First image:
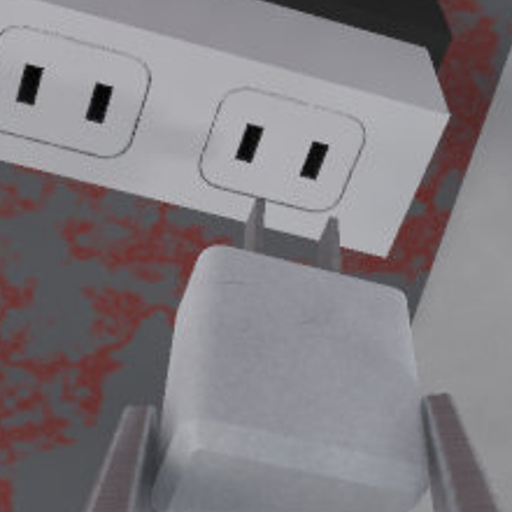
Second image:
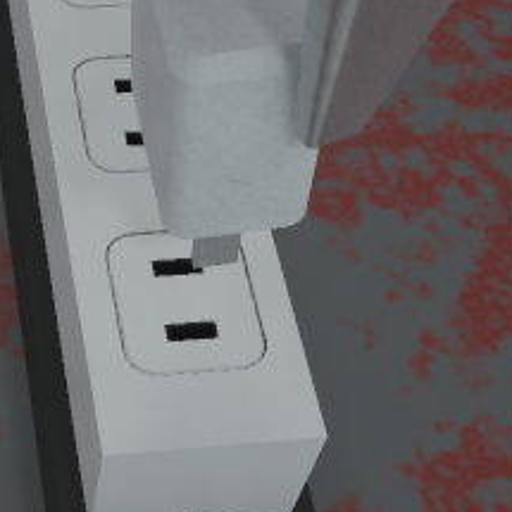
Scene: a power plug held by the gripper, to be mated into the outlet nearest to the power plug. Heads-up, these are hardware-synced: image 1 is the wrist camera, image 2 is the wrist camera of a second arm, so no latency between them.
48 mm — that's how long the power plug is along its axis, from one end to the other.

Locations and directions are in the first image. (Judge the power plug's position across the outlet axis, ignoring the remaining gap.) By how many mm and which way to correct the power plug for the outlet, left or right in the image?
1.3 mm left

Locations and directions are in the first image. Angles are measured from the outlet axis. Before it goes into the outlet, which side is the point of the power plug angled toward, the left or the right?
It's angled toward the right.

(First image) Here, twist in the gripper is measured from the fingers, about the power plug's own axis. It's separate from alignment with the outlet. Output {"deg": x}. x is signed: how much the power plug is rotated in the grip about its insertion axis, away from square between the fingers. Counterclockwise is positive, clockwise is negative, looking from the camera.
{"deg": -19}

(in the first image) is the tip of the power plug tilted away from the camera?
no

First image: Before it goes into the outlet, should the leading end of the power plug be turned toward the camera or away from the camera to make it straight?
away

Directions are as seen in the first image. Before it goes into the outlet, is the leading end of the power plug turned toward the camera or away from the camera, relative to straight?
toward
